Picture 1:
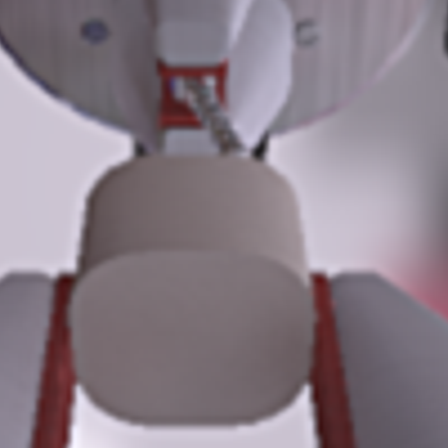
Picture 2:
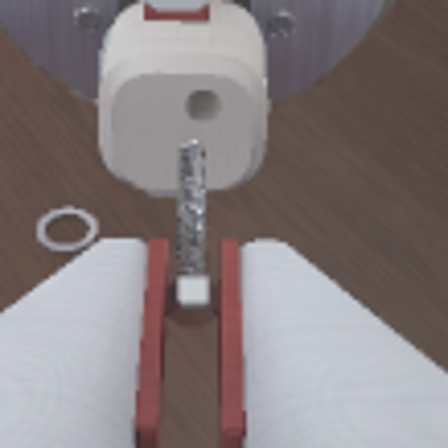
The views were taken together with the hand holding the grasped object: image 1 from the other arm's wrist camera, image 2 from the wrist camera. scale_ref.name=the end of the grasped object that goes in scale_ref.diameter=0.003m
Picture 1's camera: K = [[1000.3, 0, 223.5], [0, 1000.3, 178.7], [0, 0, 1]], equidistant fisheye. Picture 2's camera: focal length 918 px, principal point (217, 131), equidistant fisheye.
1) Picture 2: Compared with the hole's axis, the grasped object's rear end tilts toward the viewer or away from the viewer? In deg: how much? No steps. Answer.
away, 15°
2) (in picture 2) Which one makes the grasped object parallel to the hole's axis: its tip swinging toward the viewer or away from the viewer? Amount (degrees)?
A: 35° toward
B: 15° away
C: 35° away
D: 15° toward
B
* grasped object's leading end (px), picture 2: (191, 150)
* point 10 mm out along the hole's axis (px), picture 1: (230, 157)
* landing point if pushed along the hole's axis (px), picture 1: (244, 223)
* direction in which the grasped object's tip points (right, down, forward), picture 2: [-0.02, -0.76, 0.65]
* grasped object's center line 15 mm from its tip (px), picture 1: (200, 94)
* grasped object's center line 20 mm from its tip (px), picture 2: (192, 314)
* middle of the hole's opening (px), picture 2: (203, 106)
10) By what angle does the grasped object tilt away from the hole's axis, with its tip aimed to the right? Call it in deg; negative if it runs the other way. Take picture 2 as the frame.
-1
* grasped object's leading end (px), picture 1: (239, 164)
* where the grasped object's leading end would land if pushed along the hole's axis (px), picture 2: (193, 98)
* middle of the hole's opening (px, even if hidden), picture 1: (233, 213)
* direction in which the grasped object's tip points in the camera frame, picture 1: [0.29, 0.55, -0.78]
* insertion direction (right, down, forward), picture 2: [-0.01, -0.56, 0.83]
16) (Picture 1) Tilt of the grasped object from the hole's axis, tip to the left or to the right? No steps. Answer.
right
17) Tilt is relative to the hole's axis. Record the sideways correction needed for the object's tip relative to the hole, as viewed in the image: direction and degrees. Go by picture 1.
Left, 15°
